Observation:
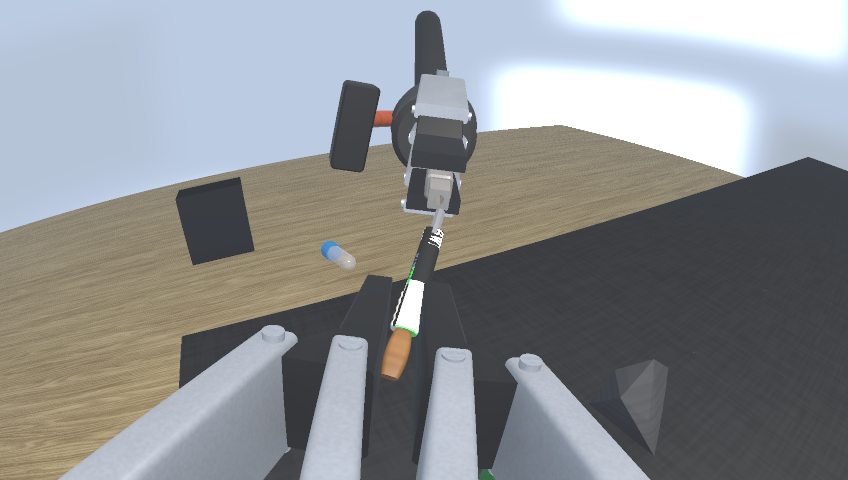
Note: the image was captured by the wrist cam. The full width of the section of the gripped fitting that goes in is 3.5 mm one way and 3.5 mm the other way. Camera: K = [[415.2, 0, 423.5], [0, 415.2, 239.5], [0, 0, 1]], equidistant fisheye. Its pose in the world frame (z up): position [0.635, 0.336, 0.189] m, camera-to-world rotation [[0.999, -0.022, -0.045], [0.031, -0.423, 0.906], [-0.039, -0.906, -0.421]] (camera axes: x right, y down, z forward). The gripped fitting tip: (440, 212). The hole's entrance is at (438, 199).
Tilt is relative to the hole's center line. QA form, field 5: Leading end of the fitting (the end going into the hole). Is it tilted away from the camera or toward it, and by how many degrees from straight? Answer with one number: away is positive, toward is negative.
-13°

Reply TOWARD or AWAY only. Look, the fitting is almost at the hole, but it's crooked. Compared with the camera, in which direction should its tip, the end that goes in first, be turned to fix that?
AWAY

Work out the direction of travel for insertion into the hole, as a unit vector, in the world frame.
[0.00, 1.00, 0.07]
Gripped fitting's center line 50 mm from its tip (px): (407, 317)

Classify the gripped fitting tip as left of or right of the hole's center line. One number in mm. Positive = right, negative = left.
+0.5

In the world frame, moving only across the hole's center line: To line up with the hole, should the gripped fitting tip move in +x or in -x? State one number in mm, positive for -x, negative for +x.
+0.5
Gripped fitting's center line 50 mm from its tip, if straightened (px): (441, 291)
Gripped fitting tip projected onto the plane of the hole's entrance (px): (440, 201)

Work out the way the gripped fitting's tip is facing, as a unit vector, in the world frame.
[0.20, 0.93, 0.29]
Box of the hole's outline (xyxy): [433, 194, 443, 204]

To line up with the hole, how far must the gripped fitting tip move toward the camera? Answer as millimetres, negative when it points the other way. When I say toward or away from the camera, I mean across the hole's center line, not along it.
+0.9

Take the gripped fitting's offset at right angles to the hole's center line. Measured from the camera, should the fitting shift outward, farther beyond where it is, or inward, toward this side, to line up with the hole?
Inward
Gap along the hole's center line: 9.7 mm

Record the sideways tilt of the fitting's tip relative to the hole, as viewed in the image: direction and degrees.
Right, 11°

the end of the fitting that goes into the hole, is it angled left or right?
right
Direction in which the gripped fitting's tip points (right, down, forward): [0.22, -0.67, 0.71]
